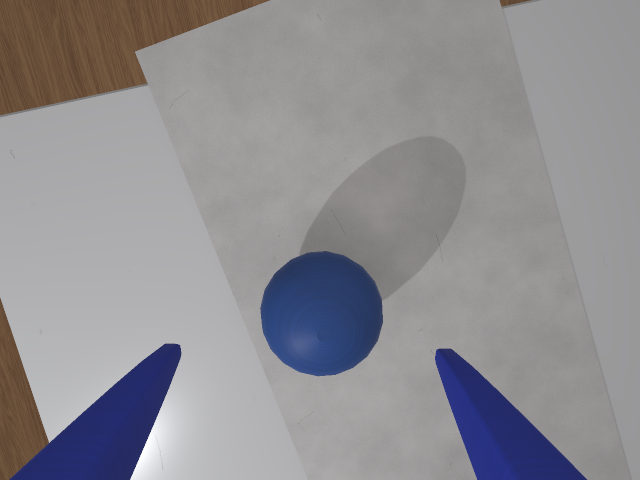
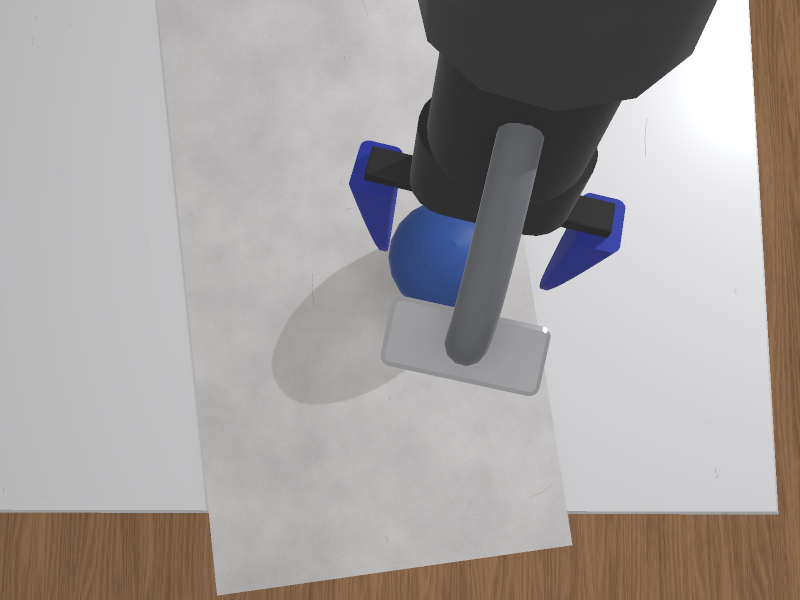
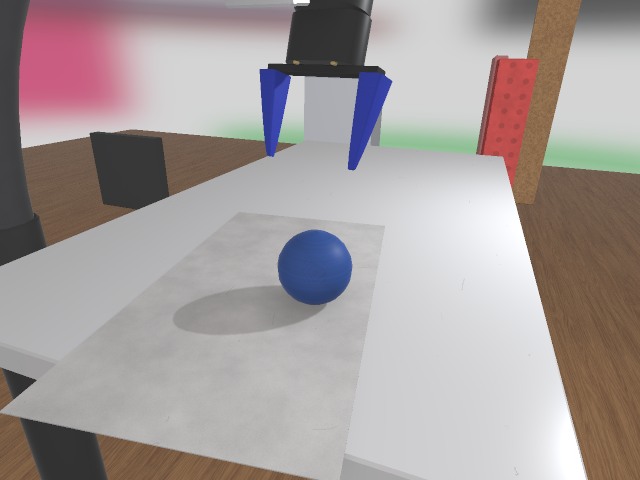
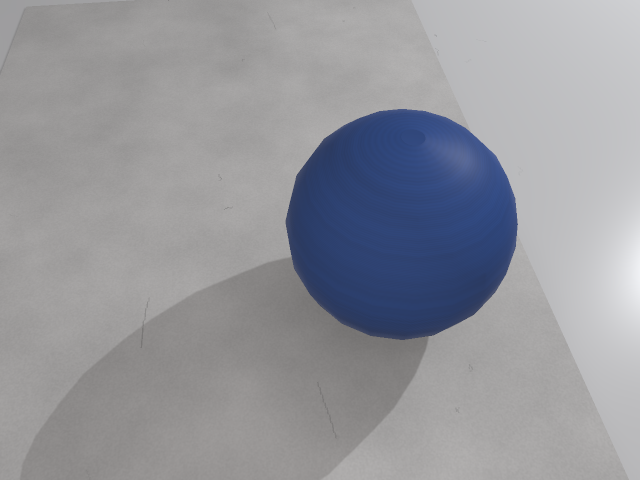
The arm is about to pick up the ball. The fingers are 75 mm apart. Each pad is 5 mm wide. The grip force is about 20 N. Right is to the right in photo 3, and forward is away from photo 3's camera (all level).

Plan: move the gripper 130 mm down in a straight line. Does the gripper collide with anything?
Yes
